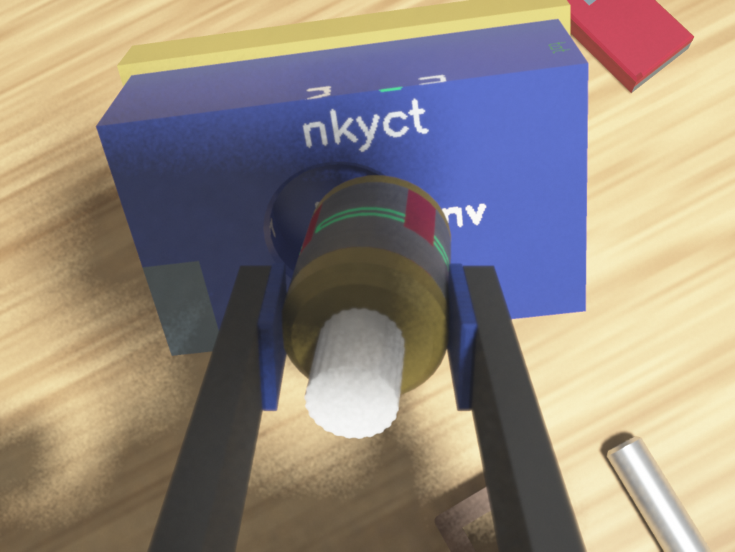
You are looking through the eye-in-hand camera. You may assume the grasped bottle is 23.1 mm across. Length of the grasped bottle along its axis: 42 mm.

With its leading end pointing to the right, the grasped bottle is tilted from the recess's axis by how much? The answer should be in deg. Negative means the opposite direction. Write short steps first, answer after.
Leading end at (380,233)
30 mm back along its center line: (361,344)
If it were straight, that would be at (383,346)
The difference has a component of 22.3 px to the left
At about 7.47 px/mm, that's 22.3 / 7.47 = 3.0 mm
Its back end leans asin(3.0 / 30) = 6° that way, so its leading end points to the right
=> 6
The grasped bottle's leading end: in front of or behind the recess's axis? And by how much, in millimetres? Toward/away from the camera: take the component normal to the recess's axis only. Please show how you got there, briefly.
Leading end at (380,233), recess at (340,231)
Gap along the axis ≈ 6.1 mm
Pushed straight in, it lands at (380,215)
Its miss has a component of 16.3 px toward the viewer
Scale that way ≈ 5.11 px/mm
Offset = 16.3 / 5.11 = 3.2 mm
=> in front, 3.2 mm
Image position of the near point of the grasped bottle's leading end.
(382,181)
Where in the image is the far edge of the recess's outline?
(340,290)
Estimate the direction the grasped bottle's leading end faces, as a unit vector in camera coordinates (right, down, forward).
[0.10, -0.54, 0.84]
